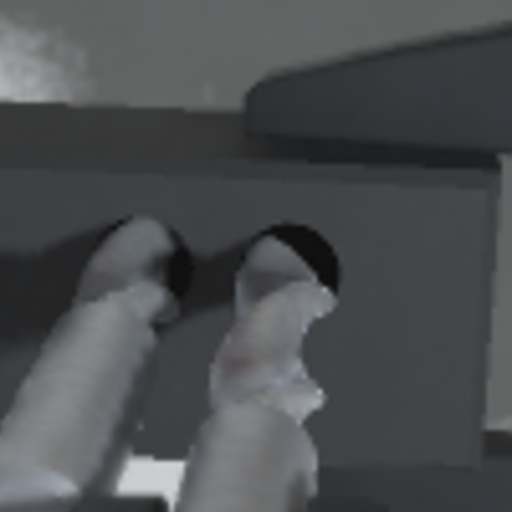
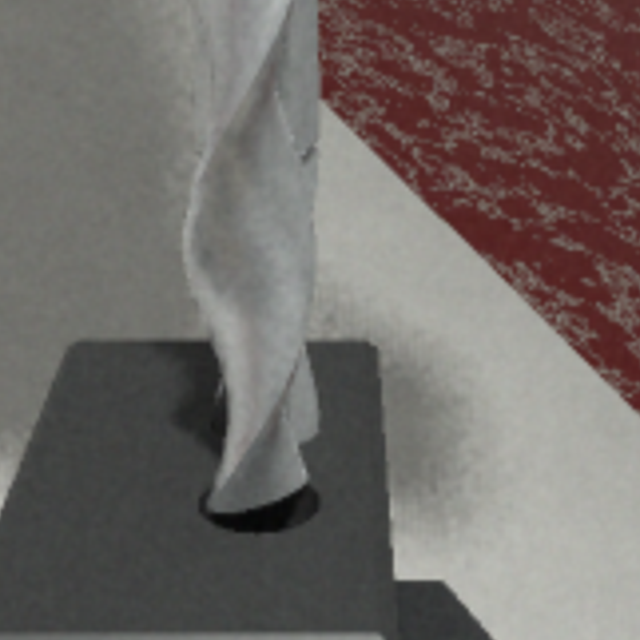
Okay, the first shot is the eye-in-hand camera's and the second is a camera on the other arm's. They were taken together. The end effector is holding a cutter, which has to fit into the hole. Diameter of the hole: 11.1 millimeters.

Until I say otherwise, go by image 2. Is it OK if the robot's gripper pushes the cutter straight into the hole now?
Yes. It's lined up and straight, so push it straight in.
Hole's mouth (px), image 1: [290, 272]
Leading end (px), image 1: [289, 277]
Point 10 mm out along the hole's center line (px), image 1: [284, 302]
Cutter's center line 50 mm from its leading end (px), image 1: [252, 464]
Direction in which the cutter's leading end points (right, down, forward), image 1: [0.01, -0.47, 0.88]
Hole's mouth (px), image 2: [259, 502]
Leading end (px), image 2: [257, 491]
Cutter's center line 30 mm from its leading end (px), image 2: [246, 146]
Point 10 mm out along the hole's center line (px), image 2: [255, 399]
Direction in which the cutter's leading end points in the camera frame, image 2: [0.00, 0.83, 0.56]
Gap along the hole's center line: 1 mm
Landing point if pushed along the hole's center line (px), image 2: [258, 502]
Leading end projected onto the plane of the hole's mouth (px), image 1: [290, 273]
